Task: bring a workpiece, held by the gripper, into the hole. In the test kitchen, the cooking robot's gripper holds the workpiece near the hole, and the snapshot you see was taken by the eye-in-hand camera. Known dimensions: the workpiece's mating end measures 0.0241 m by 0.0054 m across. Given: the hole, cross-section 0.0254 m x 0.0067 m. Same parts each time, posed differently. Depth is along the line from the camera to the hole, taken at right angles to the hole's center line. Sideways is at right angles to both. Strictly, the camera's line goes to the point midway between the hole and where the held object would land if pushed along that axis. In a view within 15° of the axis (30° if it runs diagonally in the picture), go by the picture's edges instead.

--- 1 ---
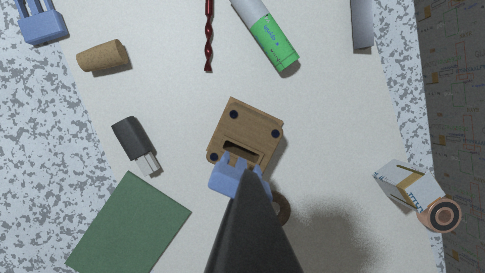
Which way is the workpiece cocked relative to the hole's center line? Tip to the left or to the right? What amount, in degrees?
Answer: 0.0 degrees
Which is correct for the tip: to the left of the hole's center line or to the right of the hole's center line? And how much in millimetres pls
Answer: 0.0 mm
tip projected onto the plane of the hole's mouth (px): (241, 151)

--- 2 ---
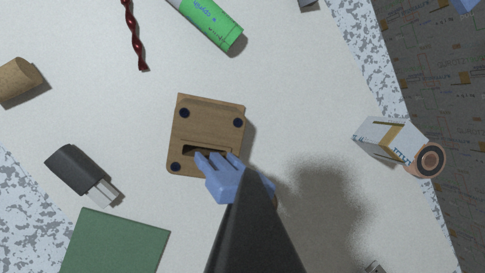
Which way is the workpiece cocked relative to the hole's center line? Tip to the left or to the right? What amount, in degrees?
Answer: 17.6 degrees left
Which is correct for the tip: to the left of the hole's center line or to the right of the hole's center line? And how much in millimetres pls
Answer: 4.6 mm right
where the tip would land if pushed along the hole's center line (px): (212, 154)

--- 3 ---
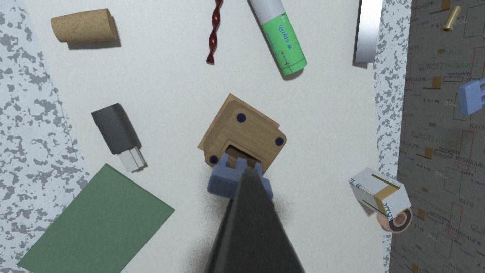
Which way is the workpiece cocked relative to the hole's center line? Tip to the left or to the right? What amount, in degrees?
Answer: 7.0 degrees right
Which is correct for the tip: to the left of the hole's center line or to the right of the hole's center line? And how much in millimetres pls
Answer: 2.8 mm left
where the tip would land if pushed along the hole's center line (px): (236, 152)

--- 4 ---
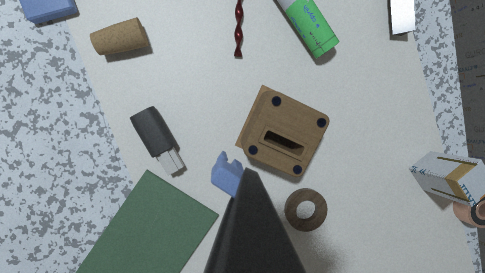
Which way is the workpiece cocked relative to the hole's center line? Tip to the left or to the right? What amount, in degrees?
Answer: 1.2 degrees left
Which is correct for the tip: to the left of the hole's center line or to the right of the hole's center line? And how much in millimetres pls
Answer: 31.1 mm left
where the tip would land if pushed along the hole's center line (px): (235, 162)

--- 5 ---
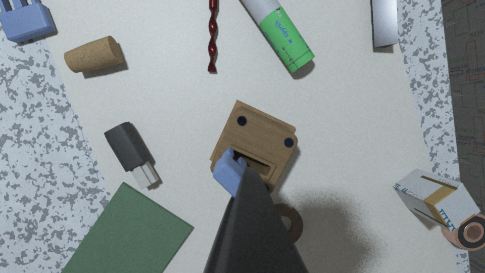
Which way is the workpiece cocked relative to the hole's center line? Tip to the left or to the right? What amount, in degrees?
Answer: 0.9 degrees left
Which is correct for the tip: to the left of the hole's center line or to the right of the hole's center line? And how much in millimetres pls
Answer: 5.8 mm left
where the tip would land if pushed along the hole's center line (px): (240, 161)

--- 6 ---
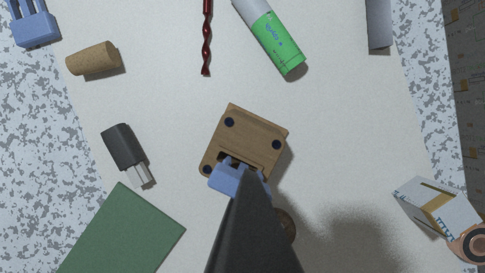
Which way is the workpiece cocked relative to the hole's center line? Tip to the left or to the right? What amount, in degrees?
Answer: 1.2 degrees left
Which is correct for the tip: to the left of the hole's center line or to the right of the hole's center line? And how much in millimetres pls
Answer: 3.6 mm right
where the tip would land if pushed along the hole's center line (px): (242, 166)

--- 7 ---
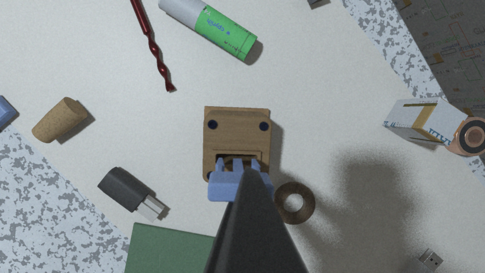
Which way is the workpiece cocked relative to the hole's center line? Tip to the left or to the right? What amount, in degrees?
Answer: 0.0 degrees
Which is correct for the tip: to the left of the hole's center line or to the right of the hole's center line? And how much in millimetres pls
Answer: 0.1 mm right
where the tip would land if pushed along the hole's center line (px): (236, 159)

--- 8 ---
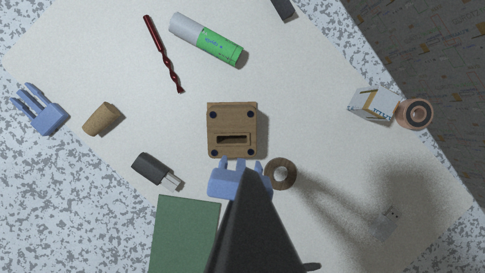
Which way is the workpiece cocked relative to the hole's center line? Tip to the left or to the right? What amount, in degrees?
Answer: 2.3 degrees right
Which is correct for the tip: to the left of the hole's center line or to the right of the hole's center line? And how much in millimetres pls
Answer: 5.1 mm right
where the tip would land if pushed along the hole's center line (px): (238, 139)
